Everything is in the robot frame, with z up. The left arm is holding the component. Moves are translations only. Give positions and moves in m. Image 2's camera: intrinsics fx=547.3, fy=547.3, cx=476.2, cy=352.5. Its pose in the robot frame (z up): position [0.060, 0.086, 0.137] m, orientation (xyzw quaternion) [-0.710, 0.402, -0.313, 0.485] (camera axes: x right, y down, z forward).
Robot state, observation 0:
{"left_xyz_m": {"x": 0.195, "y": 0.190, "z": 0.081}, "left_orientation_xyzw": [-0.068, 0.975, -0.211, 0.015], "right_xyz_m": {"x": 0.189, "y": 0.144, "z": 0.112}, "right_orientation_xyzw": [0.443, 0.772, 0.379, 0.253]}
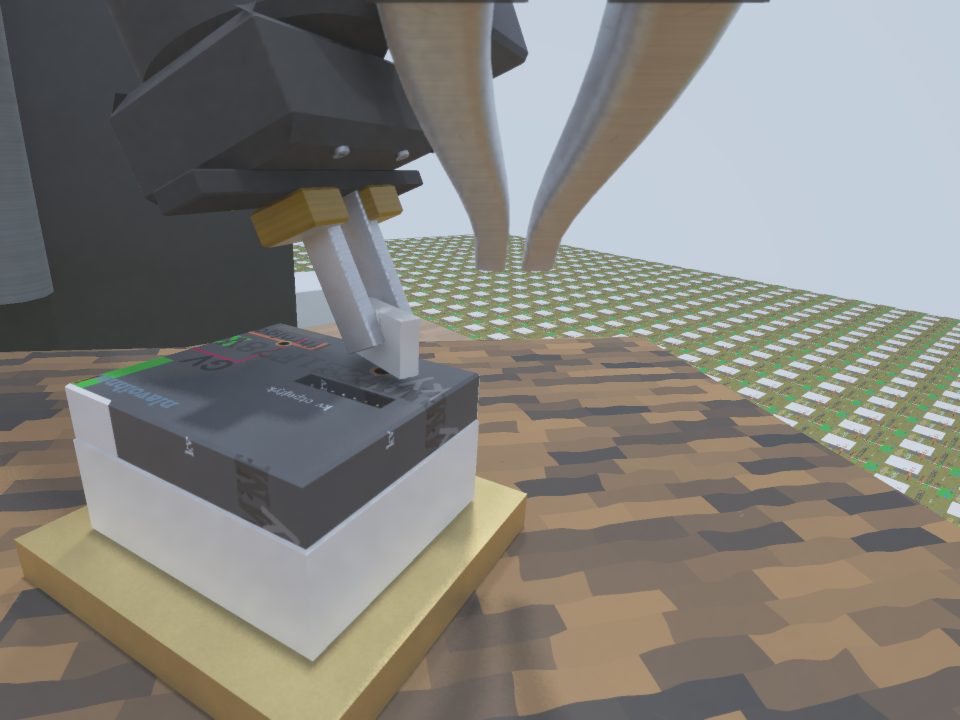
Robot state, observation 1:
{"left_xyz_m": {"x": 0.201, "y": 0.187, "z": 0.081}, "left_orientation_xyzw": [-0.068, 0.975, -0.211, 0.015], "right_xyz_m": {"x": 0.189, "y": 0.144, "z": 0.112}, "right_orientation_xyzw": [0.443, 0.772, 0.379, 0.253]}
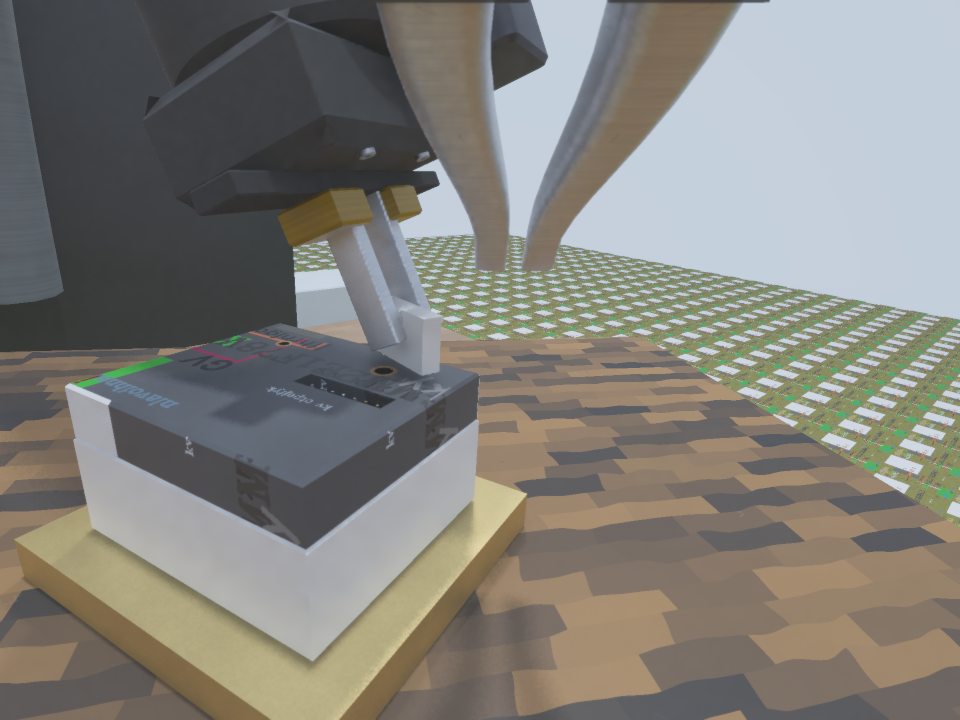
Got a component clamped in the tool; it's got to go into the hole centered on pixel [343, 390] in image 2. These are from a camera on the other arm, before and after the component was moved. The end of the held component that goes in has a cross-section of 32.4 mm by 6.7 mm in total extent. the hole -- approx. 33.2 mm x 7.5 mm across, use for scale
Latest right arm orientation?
[0.443, 0.772, 0.379, 0.253]
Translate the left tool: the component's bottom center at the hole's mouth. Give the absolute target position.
{"x": 0.174, "y": 0.189, "z": 0.079}
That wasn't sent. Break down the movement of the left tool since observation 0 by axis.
{"x": 0.006, "y": -0.003, "z": 0.000}
